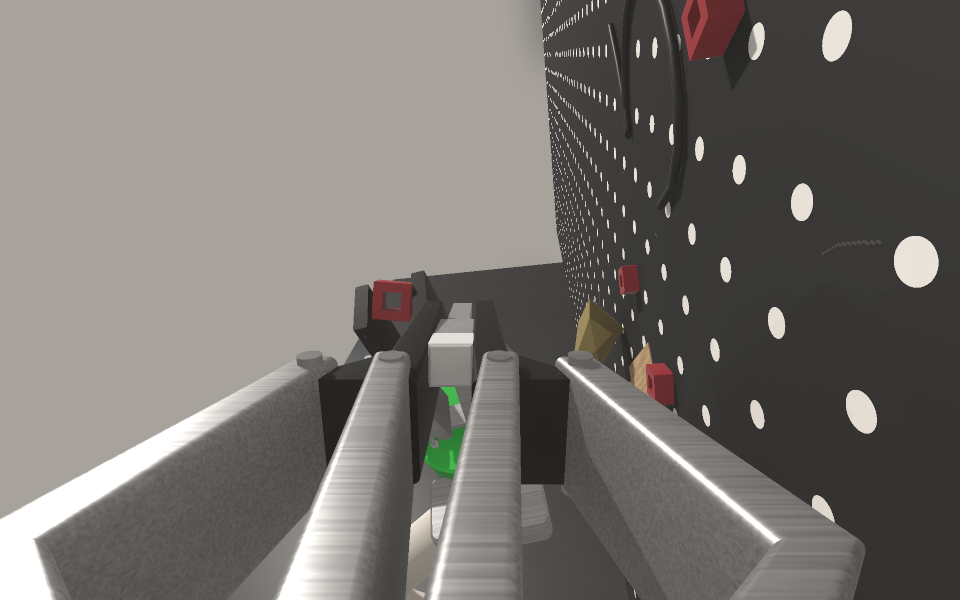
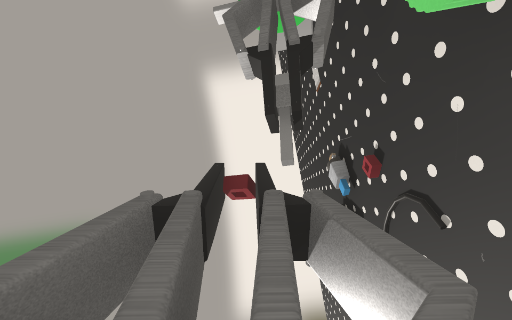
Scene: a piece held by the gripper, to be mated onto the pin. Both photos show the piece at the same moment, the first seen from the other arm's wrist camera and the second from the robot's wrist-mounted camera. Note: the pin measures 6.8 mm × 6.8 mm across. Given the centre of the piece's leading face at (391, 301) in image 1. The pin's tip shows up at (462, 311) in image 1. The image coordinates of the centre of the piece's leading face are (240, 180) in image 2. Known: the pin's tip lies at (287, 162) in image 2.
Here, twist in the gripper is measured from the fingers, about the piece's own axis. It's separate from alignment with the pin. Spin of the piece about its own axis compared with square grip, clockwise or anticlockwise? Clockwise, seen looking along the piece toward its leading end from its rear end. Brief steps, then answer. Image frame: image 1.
Across its leading end, its midline runs from (390, 320) to (392, 282)
Square in the fingers, that would run from (396, 320) to (386, 283)
So it's rolled about 19° anticlockwise
Answer: Anticlockwise
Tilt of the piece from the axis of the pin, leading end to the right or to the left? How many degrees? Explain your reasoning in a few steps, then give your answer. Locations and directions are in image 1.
Leading end at (391, 301)
10 mm back along its center line: (395, 298)
If it were straight, that would be at (396, 298)
The difference has a component of 0.8 px to the left
At about 2.41 px/mm, that's 0.8 / 2.41 = 0.3 mm
Its rear end leans asin(0.3 / 10) = 2° that way, so its leading end points to the right
Answer: Right, 2°
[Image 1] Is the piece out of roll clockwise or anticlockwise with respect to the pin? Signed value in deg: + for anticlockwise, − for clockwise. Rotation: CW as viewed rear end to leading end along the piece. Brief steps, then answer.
Across its leading end, its midline runs from (390, 320) to (392, 282)
Matched to the pin, that would run from (392, 320) to (391, 282)
So it's rolled about 5° anticlockwise
Answer: 5
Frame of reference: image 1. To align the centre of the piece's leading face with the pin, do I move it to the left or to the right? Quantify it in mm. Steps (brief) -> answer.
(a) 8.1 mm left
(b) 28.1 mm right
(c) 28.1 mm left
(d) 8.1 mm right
Leading end at (391, 301), pin at (462, 311)
Gap along the axis ≈ 7.4 mm
Pushed straight on, it lands at (387, 304)
Its miss has a component of 74.9 px to the left
Scale that way ≈ 2.67 px/mm
Offset = 74.9 / 2.67 = 28.1 mm
Answer: b
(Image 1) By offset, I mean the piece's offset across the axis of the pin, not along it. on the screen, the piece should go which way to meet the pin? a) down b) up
a
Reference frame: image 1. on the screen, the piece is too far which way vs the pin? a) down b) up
b
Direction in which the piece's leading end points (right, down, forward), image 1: [0.03, 0.12, -0.99]
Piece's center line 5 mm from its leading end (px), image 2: (239, 188)
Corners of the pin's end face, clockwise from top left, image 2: (280, 160), (293, 159), (294, 165), (282, 166)
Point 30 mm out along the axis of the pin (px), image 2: (290, 215)
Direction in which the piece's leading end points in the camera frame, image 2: [0.06, -0.86, 0.50]
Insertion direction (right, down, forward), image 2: [0.02, -0.87, 0.49]
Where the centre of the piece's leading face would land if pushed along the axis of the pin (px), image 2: (241, 169)
